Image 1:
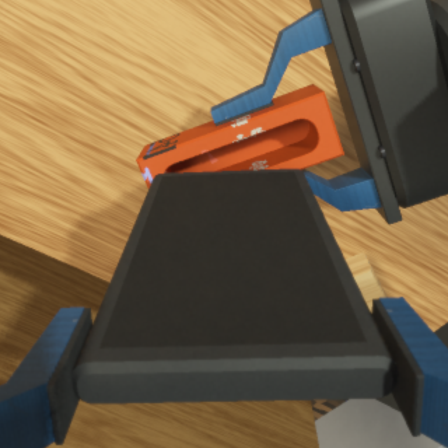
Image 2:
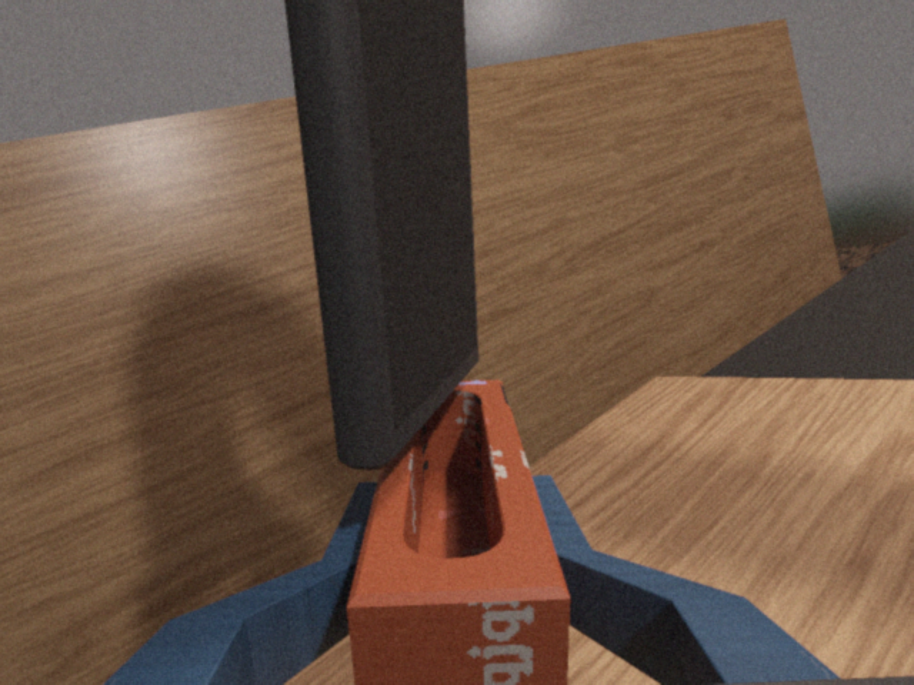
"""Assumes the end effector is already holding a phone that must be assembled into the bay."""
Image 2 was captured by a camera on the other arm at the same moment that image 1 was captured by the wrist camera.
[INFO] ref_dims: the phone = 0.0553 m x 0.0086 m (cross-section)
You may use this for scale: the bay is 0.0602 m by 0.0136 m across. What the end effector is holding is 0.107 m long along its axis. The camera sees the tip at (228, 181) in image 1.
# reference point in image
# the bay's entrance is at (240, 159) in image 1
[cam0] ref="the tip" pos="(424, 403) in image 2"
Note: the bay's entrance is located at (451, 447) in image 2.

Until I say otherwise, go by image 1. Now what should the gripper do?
Turn the phone 18 degrees counterclockwise, as seen from its back end. Shift the phone 5.0 mm right and 6.2 mm to the near side. Then push it straight in.
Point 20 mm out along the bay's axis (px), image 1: (242, 174)
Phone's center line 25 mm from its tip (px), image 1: (228, 206)
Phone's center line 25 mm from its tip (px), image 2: (415, 271)
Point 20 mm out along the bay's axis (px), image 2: (447, 340)
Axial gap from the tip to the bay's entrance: 6.0 mm
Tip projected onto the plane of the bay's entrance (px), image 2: (426, 433)
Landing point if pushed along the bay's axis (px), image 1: (228, 176)
